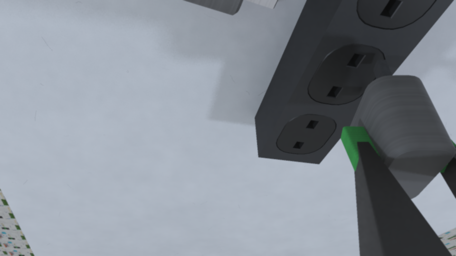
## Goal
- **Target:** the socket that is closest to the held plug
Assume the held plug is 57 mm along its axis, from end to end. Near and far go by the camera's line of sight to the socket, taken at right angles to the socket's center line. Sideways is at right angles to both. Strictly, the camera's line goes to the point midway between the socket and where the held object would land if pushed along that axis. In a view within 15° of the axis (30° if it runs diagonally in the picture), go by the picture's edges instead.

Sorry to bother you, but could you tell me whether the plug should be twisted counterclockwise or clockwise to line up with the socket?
Clockwise

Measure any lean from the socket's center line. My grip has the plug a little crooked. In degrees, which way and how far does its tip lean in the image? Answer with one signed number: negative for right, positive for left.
-3°

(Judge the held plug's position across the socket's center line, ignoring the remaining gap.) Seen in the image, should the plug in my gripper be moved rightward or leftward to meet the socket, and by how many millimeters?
Leftward, 11.3 mm
